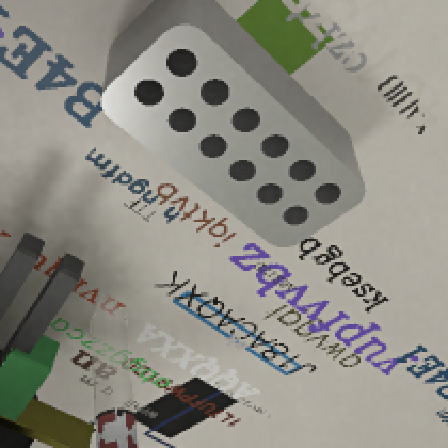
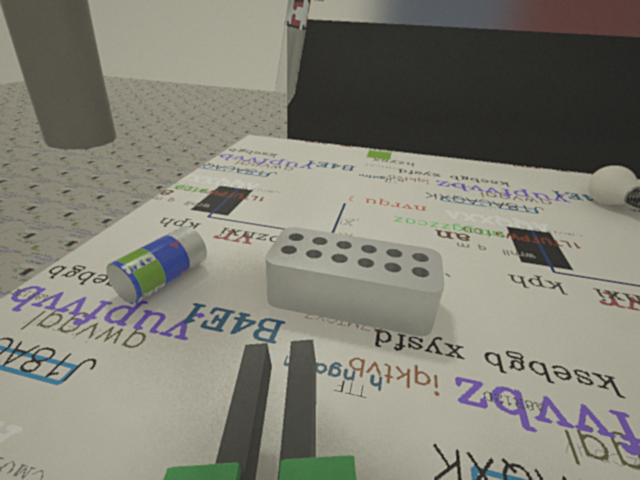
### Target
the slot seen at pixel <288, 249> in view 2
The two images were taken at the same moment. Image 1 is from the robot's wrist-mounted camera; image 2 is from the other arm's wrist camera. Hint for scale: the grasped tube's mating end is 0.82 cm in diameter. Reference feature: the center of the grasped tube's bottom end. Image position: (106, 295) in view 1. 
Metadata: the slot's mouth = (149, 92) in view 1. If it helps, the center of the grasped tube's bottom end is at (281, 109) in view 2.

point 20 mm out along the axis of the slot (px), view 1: (146, 130)
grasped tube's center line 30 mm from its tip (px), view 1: (114, 411)
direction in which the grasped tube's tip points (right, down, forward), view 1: [-0.13, -0.78, 0.61]
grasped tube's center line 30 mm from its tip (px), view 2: (294, 31)
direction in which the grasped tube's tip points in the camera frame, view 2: [-0.21, 0.82, 0.53]
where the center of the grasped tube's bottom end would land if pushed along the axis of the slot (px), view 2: (282, 259)
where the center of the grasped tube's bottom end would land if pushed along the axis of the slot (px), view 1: (126, 112)
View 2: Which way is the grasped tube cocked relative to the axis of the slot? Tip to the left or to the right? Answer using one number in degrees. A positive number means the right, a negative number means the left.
-9
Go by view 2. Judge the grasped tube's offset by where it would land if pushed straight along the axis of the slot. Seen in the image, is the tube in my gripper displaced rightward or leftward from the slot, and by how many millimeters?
Leftward, 3.5 mm
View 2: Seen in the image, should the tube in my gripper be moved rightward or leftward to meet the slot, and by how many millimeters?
Rightward, 3.5 mm
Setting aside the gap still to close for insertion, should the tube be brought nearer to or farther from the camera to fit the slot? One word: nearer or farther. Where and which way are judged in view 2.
farther
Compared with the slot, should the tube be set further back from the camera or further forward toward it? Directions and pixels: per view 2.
Further back
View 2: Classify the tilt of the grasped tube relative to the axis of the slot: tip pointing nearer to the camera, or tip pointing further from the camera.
further
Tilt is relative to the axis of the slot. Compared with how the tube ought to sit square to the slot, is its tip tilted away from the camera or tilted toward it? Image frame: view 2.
Away from the camera
